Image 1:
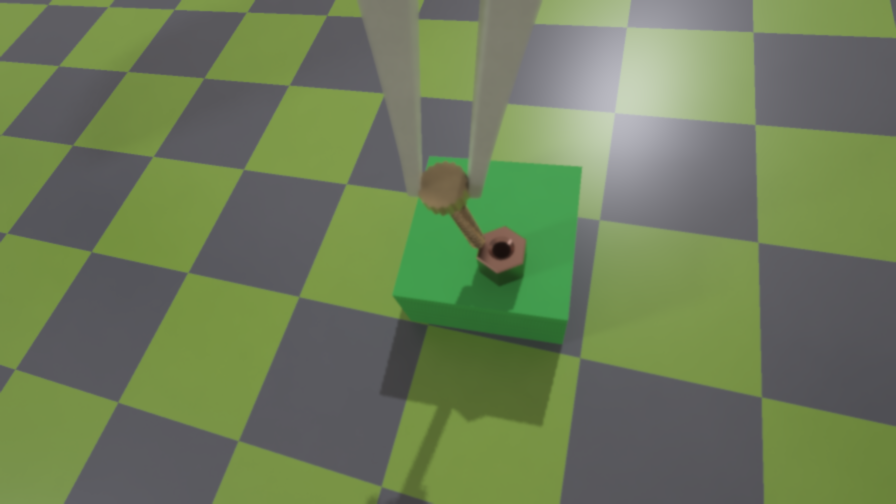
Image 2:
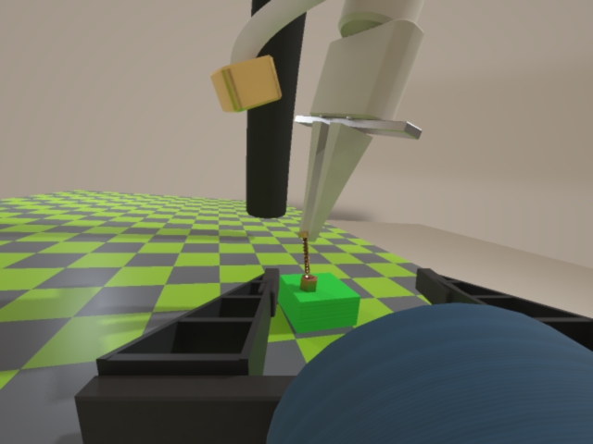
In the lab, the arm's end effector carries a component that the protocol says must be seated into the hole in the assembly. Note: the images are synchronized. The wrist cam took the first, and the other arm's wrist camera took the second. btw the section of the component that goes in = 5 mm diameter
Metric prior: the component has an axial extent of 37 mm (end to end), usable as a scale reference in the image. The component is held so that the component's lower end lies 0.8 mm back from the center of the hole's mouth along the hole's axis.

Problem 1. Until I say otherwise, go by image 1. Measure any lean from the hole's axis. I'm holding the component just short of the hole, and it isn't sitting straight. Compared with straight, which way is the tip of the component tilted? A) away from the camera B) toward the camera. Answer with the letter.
A
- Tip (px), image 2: (307, 273)
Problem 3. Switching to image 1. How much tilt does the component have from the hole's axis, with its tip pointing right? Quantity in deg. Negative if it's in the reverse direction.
7.7
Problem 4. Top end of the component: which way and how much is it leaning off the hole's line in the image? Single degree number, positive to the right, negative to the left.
-7.7°
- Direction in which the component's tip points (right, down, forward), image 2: [0.07, 0.99, 0.12]
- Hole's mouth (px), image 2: (309, 277)
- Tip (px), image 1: (477, 241)
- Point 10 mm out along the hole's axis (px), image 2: (310, 266)
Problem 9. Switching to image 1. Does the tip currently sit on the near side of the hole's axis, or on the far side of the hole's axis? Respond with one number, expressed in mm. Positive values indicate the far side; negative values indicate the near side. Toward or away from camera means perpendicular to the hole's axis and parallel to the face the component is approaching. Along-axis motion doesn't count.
3.2
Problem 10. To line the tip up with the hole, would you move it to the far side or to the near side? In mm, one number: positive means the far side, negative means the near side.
-3.2
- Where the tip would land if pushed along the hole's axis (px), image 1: (478, 242)
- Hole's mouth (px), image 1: (501, 248)
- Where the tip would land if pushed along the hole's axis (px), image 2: (307, 273)
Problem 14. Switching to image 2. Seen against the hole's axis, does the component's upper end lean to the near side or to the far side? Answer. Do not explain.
Far side
